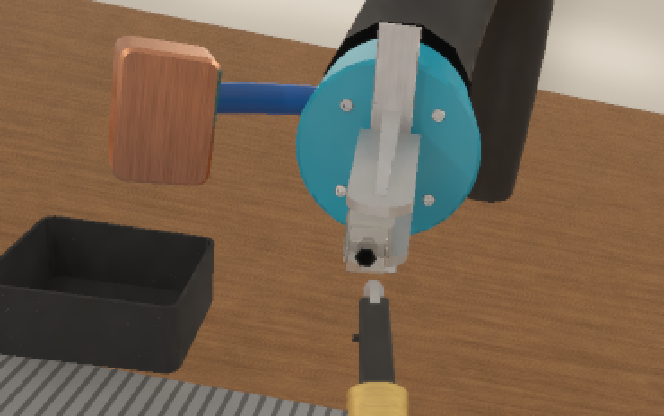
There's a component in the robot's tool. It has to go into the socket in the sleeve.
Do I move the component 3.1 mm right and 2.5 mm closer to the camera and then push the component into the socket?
No. That move goes the wrong way. Swing the component's tail end 5° left, pivoting on its tip. Shift the component 3.1 mm left and 2.5 mm closer to the camera. Then guide it straight in.

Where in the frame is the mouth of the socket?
[365, 258]

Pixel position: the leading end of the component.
[373, 287]

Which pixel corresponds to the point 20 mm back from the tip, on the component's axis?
[375, 331]

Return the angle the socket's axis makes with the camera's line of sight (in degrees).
25

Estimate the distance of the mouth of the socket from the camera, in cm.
18.3 cm

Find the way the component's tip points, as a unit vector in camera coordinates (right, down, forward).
[-0.12, -0.43, 0.89]

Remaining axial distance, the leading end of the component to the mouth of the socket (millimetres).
11.0 mm

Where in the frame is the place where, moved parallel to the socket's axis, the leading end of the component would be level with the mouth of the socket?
[376, 268]

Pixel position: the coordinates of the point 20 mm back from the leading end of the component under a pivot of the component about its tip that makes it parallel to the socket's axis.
[367, 328]
